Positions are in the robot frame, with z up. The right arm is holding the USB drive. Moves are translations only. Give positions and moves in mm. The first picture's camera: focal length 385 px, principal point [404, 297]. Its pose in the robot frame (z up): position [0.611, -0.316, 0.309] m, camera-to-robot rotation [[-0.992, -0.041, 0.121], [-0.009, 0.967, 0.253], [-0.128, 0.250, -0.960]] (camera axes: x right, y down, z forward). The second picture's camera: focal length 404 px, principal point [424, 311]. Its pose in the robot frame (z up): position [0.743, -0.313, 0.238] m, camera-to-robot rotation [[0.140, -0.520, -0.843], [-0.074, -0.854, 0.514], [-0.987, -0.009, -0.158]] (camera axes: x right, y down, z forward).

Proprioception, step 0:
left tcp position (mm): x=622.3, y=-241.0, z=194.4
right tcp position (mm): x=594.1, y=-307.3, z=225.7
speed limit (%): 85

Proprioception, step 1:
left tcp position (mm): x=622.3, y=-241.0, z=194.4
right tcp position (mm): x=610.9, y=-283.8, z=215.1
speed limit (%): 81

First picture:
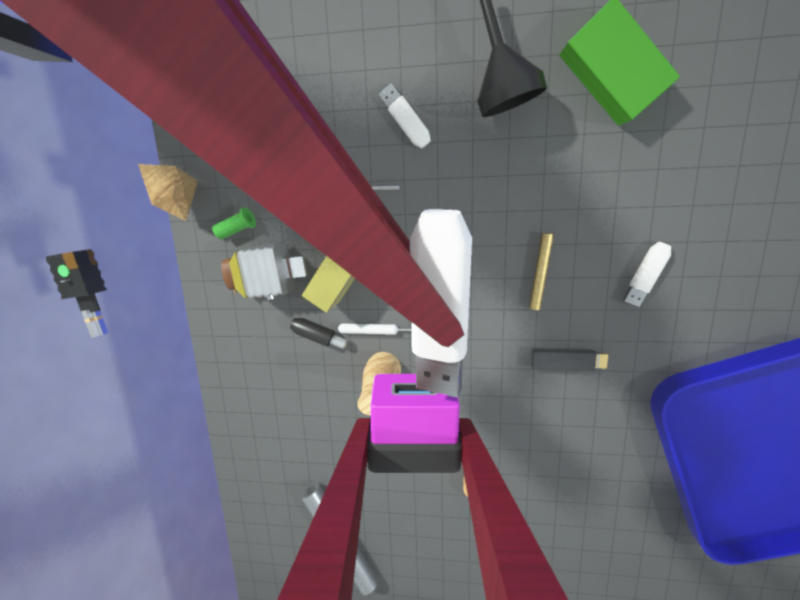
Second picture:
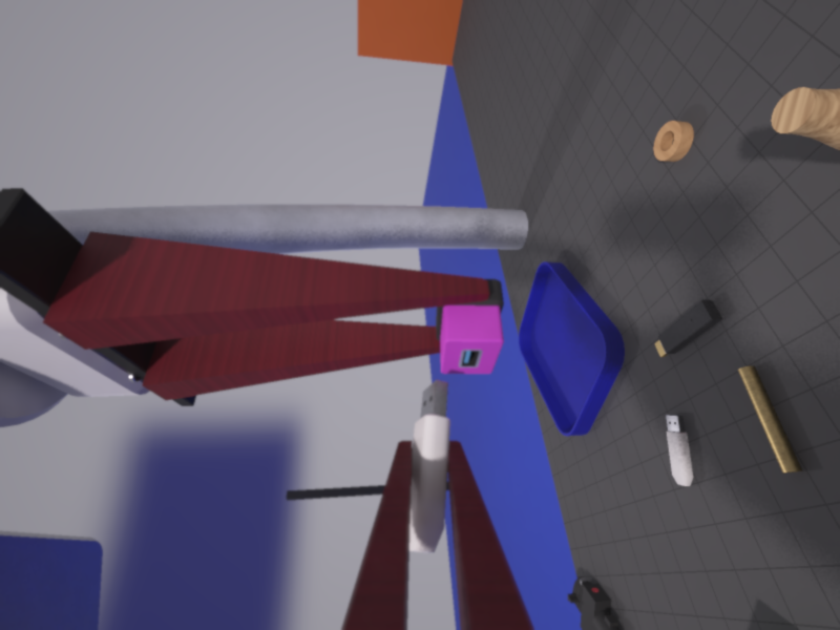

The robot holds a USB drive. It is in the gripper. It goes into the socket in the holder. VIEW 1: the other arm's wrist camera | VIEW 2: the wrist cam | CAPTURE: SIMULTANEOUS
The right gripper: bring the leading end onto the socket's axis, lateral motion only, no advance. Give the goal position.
x=618.8, y=-284.6, z=204.3
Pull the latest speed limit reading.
81%
